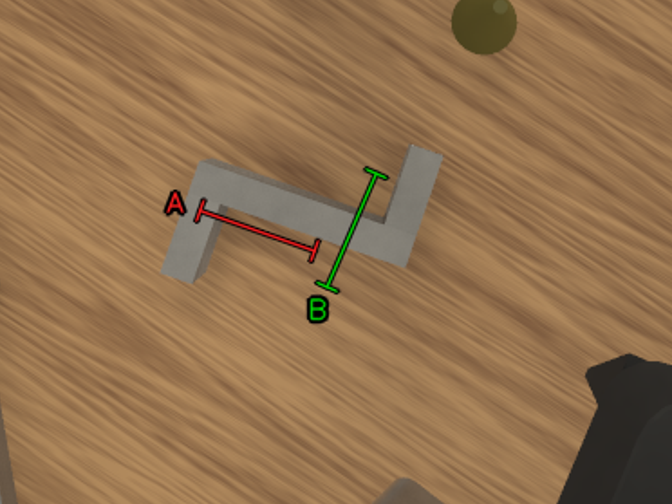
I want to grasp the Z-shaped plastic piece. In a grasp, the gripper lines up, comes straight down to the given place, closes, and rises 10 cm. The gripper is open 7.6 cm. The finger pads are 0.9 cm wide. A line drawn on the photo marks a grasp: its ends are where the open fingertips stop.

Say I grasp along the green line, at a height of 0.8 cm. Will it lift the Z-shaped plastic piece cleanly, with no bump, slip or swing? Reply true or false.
true
